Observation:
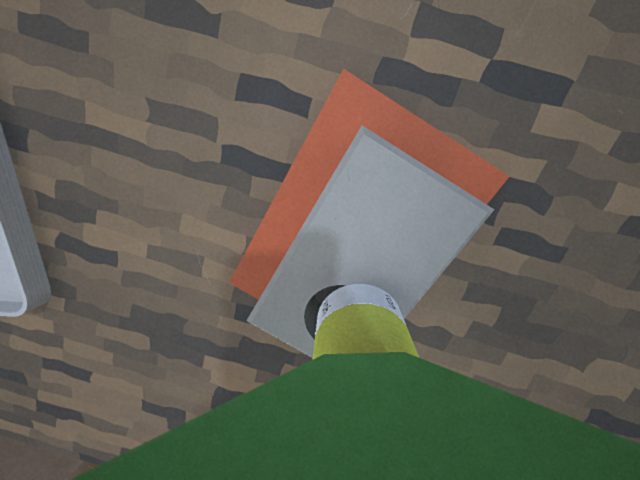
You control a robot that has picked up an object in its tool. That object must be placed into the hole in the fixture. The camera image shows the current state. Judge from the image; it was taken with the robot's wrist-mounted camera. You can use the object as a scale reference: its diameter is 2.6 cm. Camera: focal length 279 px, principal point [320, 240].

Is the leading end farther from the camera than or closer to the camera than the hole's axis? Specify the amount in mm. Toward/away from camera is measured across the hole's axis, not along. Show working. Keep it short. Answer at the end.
Leading end at [358, 321], hole at [341, 319]
Gap along the axis ≈ 9.6 mm
Pushed straight in, it lands at [357, 305]
Its miss has a component of 14.2 px closer to the camera
Scale that way ≈ 2.53 px/mm
Offset = 14.2 / 2.53 = 5.6 mm
So: closer, 5.6 mm

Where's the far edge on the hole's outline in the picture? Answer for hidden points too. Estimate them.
[341, 350]

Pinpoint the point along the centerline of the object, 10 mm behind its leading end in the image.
[361, 341]

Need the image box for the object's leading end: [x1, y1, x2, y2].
[317, 283, 401, 356]

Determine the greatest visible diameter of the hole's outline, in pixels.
76 px

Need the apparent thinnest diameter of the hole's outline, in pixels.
65 px

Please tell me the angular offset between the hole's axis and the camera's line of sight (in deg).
33°

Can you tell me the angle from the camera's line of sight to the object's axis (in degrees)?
33°

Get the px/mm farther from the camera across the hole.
2.5

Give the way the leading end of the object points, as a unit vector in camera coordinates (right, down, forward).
[0.06, -0.29, 0.96]

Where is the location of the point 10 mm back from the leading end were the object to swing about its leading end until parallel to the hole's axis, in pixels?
[360, 341]
